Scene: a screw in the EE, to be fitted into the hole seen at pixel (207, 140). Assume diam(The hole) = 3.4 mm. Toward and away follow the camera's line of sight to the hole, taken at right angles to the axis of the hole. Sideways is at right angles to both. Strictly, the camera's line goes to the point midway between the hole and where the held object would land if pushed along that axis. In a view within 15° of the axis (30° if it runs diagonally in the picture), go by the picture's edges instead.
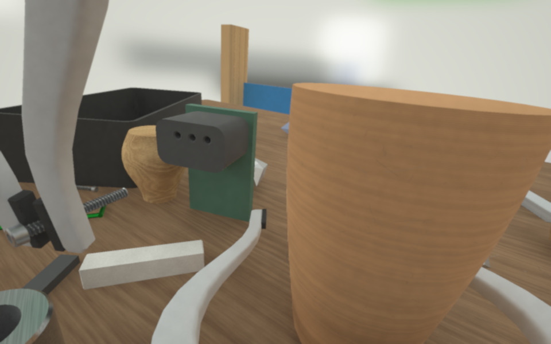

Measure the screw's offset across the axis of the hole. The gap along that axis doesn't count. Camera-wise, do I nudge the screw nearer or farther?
farther

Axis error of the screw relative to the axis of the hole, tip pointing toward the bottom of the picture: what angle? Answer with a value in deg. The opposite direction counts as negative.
5.1

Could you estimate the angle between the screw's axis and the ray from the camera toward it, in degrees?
63.7

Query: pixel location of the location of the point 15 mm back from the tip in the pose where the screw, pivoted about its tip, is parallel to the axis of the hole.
(77, 217)

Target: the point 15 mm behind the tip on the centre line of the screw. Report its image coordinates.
(68, 215)

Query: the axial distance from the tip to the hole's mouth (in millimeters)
56.8

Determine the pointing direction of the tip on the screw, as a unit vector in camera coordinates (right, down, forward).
[0.49, -0.31, 0.81]

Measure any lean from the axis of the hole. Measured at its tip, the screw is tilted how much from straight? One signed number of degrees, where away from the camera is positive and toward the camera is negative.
-11.8°

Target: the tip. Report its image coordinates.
(125, 192)

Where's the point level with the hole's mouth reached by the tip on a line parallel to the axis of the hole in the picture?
(216, 145)

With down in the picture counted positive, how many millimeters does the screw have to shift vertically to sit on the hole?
-4.1 mm

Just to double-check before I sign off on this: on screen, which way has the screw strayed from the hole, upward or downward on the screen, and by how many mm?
Downward, 4.1 mm
